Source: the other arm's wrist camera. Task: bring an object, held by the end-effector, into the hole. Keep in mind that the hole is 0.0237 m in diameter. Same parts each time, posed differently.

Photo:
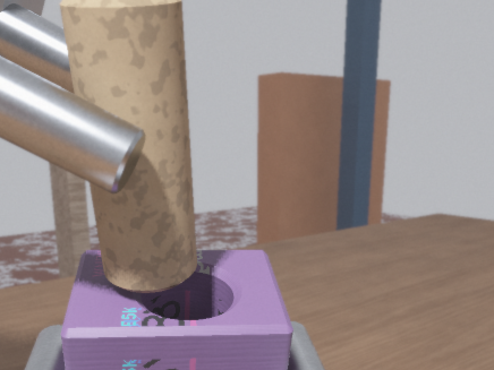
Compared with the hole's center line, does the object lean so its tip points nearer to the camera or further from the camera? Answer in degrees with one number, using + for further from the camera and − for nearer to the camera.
0
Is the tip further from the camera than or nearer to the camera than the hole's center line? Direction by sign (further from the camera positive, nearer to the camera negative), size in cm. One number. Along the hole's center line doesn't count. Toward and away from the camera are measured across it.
0.3
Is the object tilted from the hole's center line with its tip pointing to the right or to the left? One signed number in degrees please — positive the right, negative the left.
5
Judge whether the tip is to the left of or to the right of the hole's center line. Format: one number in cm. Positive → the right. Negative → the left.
-0.9
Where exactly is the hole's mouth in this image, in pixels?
[187, 288]

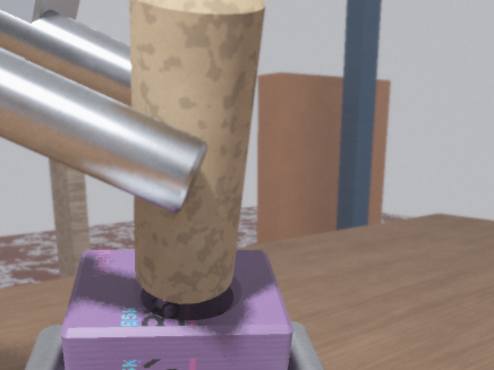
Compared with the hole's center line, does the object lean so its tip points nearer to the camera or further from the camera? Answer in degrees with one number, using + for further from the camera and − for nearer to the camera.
7
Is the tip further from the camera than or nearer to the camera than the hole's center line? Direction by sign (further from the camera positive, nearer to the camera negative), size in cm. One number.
-0.4
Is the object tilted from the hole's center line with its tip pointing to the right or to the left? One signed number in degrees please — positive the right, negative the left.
-1
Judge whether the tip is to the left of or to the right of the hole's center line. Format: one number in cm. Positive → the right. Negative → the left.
-0.1
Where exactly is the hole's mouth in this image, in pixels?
[187, 288]

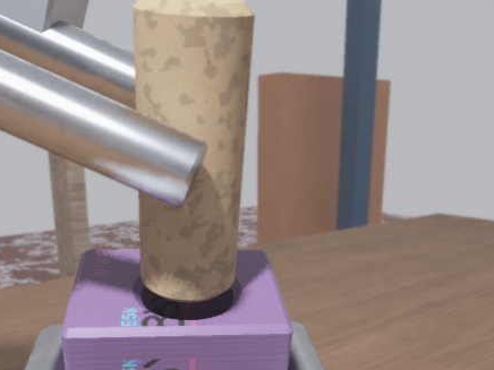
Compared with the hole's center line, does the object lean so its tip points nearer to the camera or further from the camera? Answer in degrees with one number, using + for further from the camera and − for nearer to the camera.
0
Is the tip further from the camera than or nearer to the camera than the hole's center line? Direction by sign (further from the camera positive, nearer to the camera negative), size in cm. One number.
0.0
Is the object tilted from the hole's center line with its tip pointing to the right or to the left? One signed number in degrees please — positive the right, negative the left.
0
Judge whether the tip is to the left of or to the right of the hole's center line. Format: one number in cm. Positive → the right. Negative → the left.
0.0
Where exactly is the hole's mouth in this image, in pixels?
[187, 288]

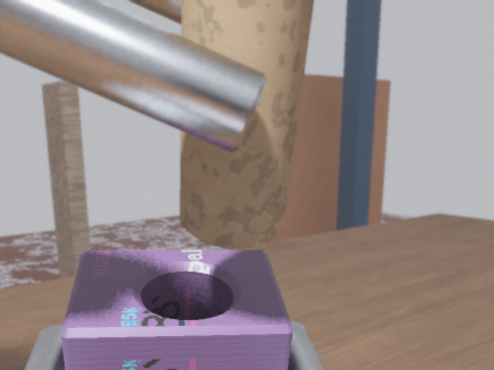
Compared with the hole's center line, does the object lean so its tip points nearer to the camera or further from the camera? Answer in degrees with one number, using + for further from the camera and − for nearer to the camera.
3
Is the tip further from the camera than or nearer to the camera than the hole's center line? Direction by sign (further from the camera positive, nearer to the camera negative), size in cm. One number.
-0.6
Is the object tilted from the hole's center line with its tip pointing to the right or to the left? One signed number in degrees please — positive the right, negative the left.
0
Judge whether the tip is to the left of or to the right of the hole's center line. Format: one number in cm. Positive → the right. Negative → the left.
1.0
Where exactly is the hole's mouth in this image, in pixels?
[187, 288]

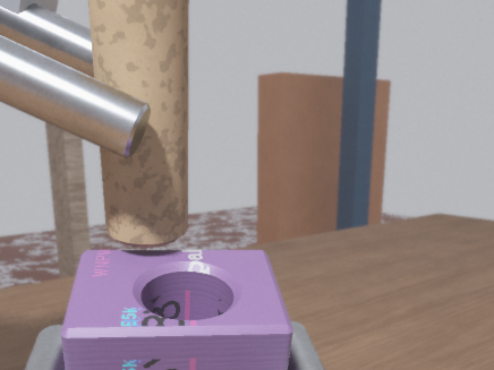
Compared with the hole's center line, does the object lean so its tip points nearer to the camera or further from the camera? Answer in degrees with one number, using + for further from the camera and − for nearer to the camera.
-1
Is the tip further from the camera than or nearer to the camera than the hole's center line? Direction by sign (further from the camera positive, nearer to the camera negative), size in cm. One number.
2.6
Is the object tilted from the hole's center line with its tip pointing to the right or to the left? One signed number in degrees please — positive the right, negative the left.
1
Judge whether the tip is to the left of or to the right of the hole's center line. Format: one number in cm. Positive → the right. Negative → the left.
-1.1
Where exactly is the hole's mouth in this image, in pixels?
[187, 288]

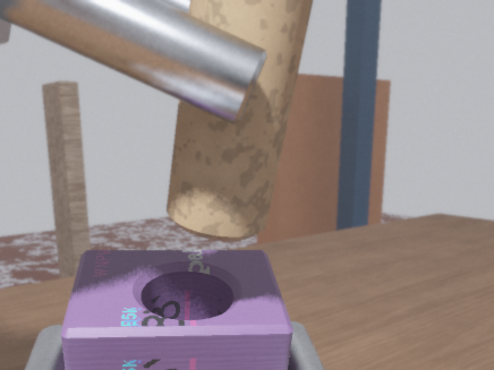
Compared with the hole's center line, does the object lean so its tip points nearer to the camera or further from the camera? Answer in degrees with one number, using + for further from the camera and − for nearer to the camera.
-3
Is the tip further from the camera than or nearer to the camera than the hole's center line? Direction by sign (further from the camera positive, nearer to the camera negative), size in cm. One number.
-0.2
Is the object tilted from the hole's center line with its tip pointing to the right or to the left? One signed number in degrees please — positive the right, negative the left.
-6
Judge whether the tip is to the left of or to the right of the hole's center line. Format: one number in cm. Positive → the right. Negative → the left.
0.6
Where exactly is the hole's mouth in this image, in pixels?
[187, 288]

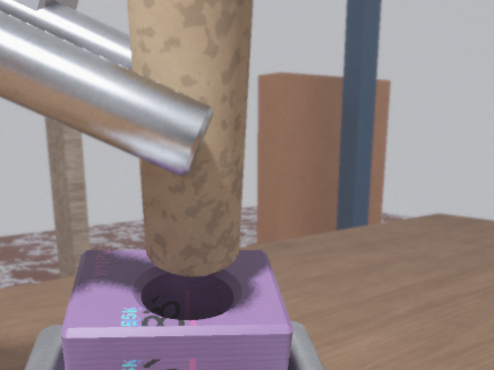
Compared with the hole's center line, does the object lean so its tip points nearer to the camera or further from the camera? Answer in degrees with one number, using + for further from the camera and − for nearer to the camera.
7
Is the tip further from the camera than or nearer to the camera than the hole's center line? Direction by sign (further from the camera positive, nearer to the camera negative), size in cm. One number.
0.4
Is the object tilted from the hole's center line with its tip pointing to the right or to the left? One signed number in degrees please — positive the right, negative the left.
2
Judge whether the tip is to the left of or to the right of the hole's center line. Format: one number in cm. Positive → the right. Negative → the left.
0.1
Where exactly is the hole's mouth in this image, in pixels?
[187, 288]
